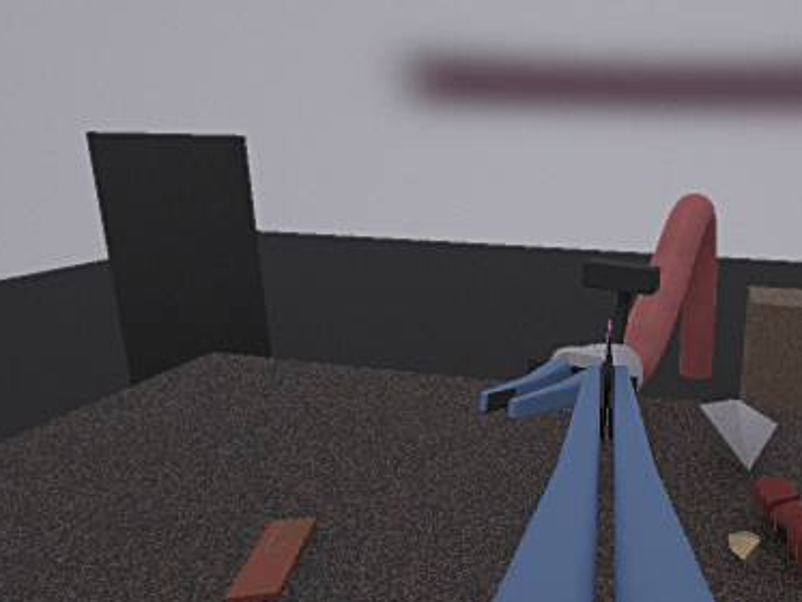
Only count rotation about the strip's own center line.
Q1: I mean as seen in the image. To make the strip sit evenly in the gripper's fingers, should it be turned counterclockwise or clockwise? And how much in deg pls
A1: counterclockwise, 6.6°
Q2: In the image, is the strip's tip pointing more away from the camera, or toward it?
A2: away
